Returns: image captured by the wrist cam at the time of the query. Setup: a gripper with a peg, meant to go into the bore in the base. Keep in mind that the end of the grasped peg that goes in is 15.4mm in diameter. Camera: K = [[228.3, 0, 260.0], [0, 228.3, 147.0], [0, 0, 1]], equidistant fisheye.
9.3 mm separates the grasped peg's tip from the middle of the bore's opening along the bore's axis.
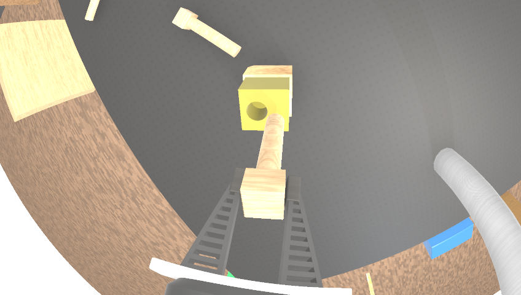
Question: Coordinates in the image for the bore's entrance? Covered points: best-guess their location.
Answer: (256, 111)
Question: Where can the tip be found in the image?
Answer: (275, 121)
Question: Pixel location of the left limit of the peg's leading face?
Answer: (266, 119)
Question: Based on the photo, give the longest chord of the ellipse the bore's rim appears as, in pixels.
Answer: 21
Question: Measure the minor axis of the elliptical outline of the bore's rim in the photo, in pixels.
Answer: 19
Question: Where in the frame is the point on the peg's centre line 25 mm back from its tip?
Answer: (273, 137)
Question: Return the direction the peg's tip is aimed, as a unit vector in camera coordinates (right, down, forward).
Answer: [0.12, -0.57, 0.81]
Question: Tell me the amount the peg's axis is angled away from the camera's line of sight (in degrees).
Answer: 29
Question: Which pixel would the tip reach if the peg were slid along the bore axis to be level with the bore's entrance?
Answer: (276, 116)
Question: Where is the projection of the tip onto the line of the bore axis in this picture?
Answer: (255, 116)
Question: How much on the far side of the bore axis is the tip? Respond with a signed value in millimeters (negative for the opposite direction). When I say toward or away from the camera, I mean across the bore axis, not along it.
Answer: 0.7
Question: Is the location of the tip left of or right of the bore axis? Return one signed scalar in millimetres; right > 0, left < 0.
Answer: 17.5
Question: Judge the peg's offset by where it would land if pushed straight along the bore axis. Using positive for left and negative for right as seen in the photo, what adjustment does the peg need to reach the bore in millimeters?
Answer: +17.5 mm
